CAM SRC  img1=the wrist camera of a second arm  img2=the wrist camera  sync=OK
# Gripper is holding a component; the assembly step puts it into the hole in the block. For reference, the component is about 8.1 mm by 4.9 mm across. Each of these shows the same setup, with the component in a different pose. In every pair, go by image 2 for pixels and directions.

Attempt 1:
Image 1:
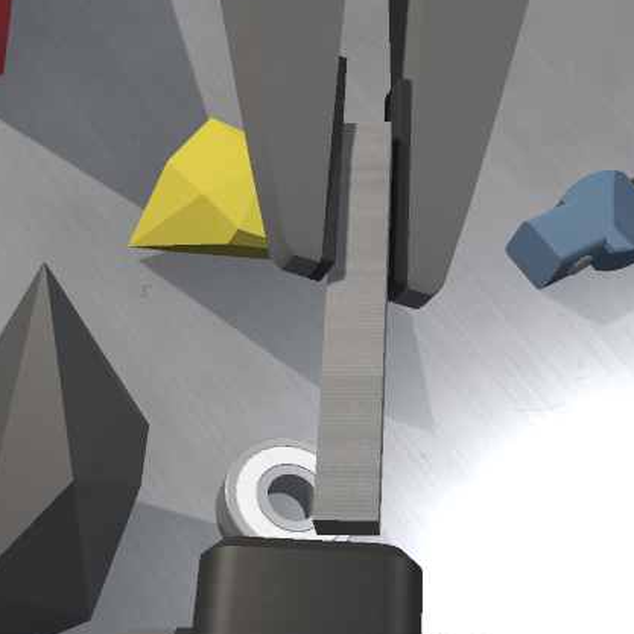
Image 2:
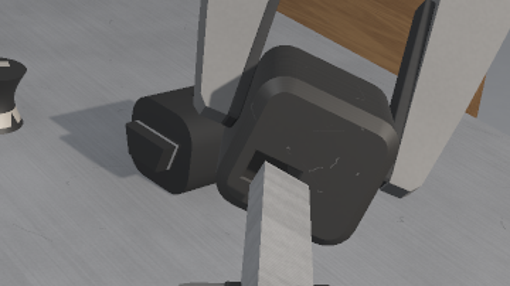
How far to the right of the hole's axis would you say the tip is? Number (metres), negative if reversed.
0.0013
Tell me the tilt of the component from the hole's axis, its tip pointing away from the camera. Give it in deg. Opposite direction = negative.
0
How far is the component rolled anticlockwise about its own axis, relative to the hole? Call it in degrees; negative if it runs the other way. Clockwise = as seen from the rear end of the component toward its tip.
-5
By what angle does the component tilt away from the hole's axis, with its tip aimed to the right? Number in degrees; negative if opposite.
0
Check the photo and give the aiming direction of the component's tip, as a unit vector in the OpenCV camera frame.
[0.06, -0.27, 0.96]

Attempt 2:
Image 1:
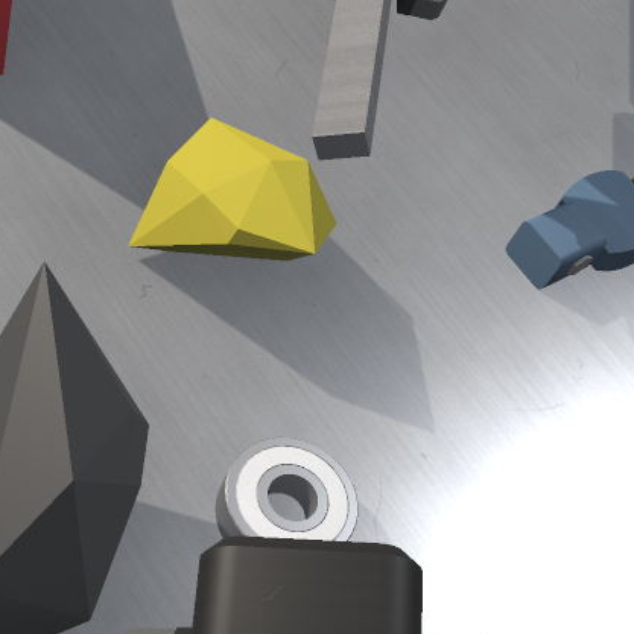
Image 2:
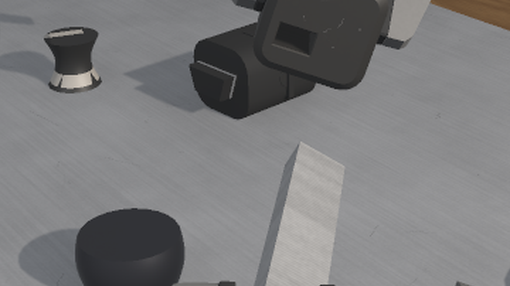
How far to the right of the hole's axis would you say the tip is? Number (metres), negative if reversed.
0.0042
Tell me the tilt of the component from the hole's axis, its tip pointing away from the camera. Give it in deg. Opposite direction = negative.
-5
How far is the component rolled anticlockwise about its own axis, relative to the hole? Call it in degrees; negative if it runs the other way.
-11
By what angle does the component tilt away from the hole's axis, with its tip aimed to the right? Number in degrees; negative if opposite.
5
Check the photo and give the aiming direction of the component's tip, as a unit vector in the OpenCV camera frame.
[0.17, -0.36, 0.92]
